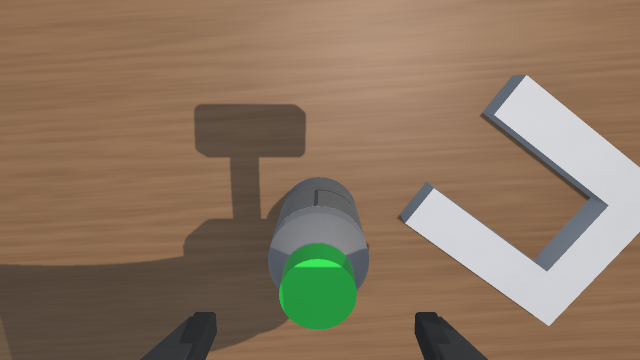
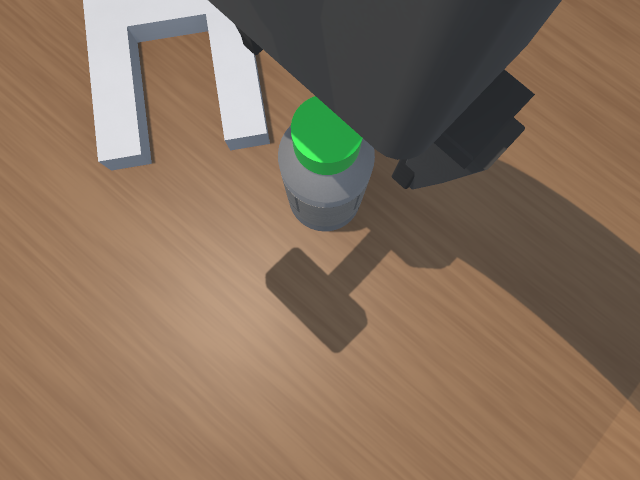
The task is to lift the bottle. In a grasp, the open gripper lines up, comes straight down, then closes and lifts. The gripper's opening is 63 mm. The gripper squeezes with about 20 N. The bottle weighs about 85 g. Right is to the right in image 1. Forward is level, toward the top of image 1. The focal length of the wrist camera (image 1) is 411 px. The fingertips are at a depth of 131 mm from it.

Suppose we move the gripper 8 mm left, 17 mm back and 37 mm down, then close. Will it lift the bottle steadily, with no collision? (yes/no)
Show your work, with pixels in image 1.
Open fingertips: [222, 310] and [374, 310]
Their height above the table: 77 mm
Way in: clear.
The fingers overlap it by 1 mm from their tips.
They meet a corner or a slope.
That's too steep for friction to hold.
Answer: no

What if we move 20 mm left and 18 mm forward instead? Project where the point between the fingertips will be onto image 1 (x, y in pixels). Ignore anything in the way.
[250, 270]
